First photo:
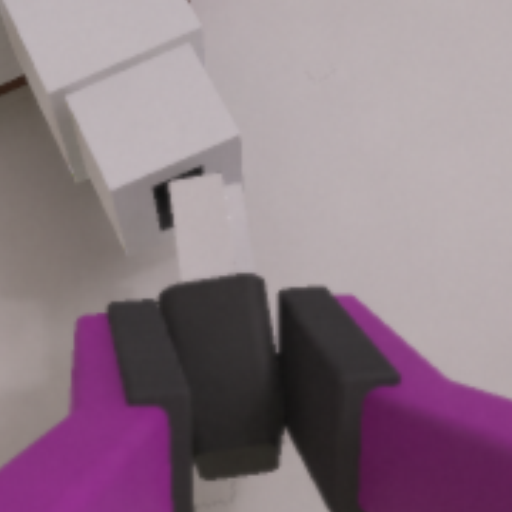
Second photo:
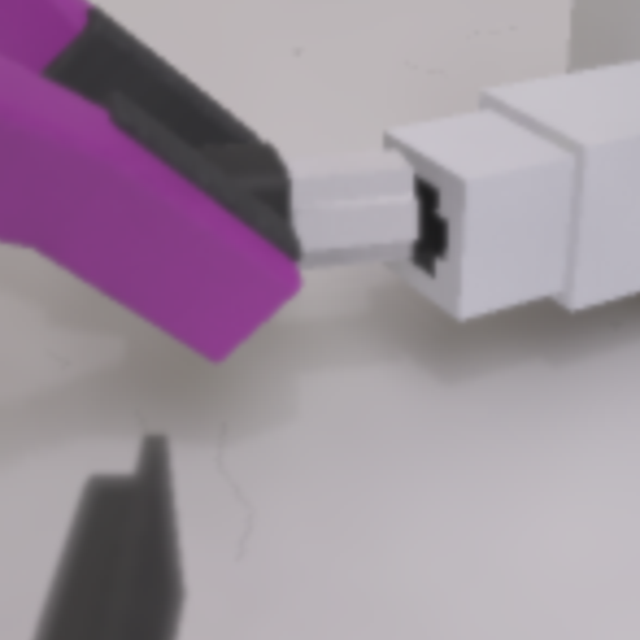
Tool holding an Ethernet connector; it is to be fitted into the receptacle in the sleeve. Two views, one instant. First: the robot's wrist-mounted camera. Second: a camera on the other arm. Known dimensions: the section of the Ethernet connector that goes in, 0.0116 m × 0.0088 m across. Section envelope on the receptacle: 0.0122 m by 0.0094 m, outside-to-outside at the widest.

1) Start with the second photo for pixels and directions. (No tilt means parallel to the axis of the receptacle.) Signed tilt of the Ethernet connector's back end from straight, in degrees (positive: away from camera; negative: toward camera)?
+15°

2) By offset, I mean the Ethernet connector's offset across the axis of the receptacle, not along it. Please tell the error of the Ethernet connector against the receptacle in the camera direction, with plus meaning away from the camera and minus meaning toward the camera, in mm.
-3.3 mm

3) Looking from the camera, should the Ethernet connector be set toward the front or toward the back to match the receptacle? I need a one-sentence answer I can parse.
It should be set toward the back.

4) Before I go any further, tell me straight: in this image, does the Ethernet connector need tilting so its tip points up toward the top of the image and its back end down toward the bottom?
Yes

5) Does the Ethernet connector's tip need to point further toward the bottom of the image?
No

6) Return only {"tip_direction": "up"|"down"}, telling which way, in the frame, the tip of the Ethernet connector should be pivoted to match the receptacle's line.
{"tip_direction": "up"}

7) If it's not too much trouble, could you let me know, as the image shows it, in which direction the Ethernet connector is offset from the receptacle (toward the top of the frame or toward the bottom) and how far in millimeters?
Toward the top of the frame, 2.9 mm

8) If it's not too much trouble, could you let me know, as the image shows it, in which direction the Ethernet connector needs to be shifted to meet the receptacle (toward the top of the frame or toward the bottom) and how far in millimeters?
Toward the bottom of the frame, 2.9 mm

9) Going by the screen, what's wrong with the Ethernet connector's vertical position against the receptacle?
It's high
